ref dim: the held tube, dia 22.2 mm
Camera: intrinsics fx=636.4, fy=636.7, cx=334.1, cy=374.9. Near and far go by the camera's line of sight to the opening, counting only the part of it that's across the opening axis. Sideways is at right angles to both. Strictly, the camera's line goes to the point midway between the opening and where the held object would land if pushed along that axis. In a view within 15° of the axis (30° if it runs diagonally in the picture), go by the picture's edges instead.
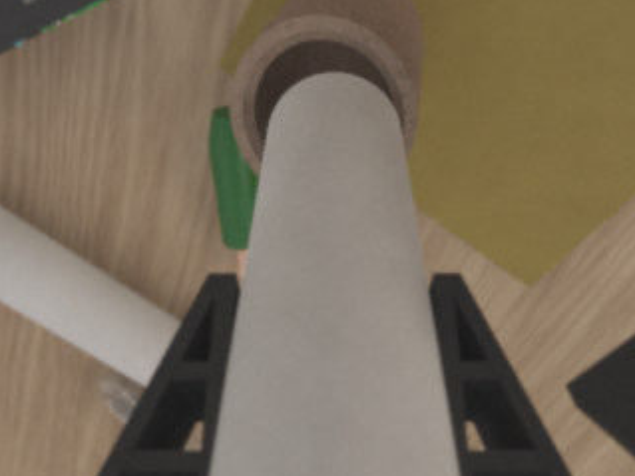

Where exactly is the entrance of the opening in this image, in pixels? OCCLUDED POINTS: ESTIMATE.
[322, 120]
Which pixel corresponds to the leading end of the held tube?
[334, 141]
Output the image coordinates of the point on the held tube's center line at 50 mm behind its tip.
[334, 347]
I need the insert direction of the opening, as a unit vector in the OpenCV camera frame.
[0.13, -0.66, 0.74]
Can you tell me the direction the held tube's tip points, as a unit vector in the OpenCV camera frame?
[0.00, -0.71, 0.70]
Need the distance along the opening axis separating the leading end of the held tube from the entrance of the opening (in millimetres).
2.7 mm
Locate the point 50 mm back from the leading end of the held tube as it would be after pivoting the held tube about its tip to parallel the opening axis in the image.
[273, 324]
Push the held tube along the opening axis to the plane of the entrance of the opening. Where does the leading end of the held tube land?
[336, 135]
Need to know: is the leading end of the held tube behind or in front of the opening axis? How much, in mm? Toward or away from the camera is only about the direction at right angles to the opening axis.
Behind, 1.4 mm
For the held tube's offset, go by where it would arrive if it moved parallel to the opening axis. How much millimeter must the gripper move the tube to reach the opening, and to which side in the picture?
3.1 mm to the left
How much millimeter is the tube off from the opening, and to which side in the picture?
3.1 mm to the right
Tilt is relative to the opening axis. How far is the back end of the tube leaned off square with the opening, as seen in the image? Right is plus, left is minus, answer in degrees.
8°
